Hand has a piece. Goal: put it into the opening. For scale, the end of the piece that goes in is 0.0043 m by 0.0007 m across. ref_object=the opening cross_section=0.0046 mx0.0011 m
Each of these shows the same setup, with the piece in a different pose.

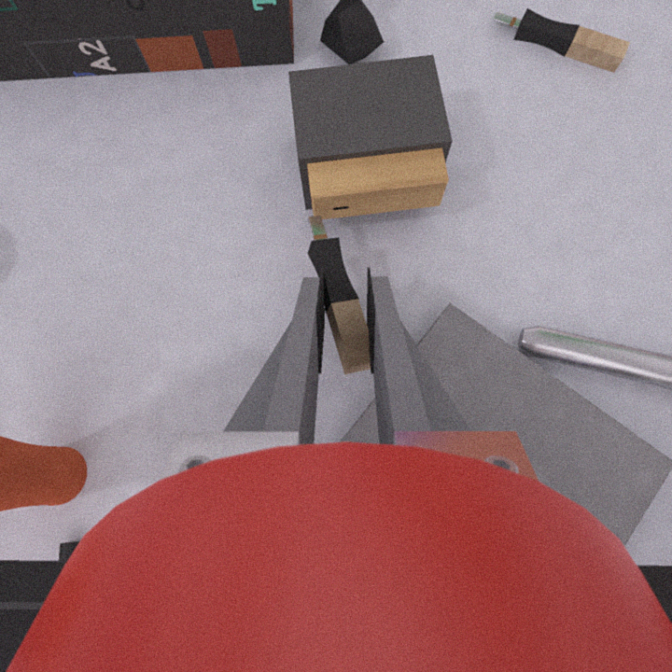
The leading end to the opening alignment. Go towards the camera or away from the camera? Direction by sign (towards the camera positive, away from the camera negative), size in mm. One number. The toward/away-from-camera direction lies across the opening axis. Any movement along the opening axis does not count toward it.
-0.8
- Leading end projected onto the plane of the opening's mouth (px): (313, 210)
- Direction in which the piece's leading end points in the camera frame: [-0.27, -0.91, 0.32]

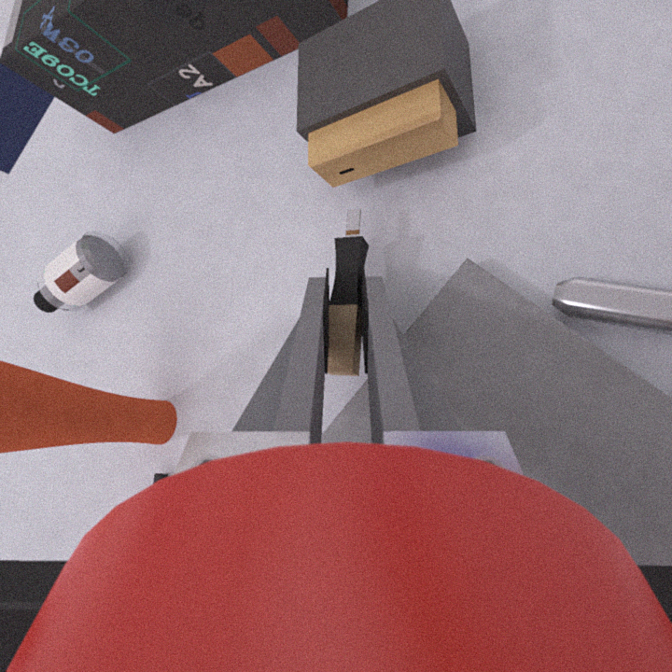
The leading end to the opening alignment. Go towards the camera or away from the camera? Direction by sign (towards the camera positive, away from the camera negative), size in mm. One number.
3.7
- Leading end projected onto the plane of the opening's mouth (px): (354, 177)
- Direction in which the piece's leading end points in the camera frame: [0.08, -0.97, 0.22]

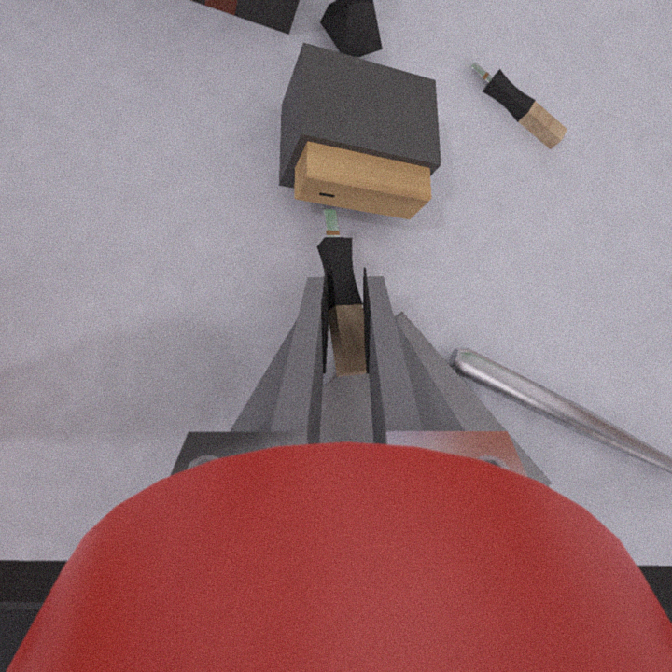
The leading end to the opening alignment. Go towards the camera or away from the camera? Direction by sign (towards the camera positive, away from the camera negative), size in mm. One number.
-2.3
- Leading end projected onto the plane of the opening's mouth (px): (329, 191)
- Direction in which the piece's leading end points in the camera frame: [-0.14, -0.97, 0.21]

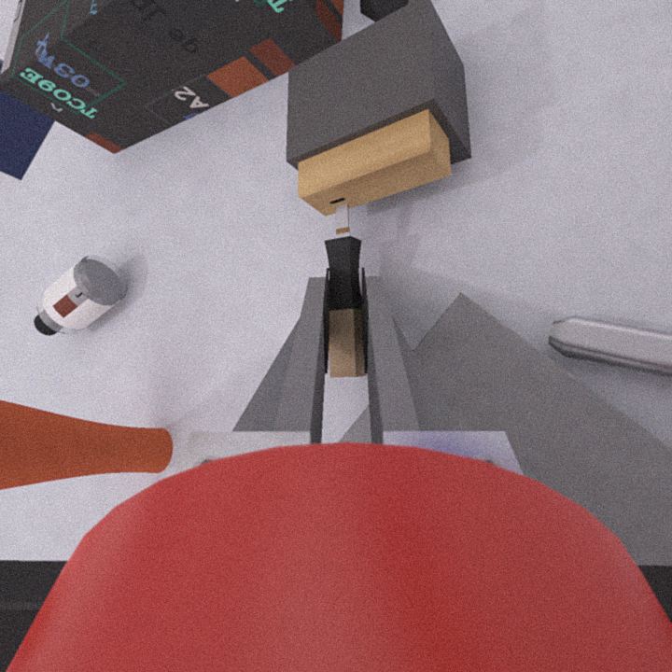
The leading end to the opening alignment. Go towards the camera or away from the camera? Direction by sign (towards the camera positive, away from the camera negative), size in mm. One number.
0.3
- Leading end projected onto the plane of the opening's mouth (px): (341, 201)
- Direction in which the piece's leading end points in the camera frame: [-0.04, -1.00, 0.05]

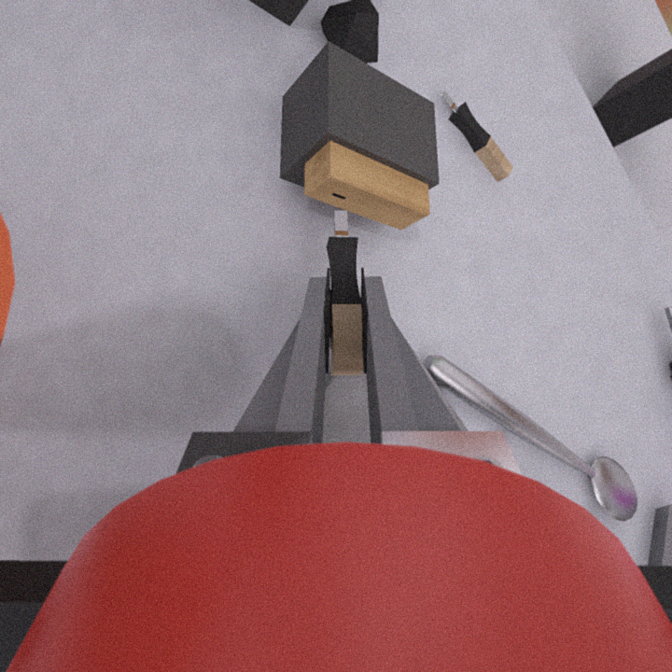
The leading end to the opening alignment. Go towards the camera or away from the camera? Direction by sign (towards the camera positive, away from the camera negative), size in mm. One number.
-2.4
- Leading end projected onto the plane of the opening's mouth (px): (340, 192)
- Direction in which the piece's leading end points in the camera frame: [-0.04, -0.97, 0.26]
